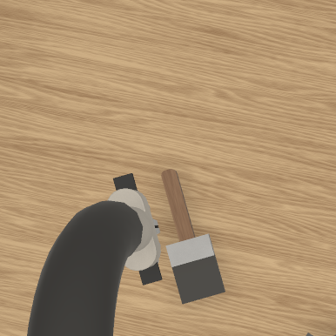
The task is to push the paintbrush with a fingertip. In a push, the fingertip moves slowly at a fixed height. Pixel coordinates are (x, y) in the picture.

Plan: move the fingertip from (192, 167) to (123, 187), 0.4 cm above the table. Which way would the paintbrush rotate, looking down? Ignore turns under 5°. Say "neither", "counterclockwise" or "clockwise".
counterclockwise

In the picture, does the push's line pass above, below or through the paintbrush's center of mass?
Above it

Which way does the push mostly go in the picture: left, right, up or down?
left
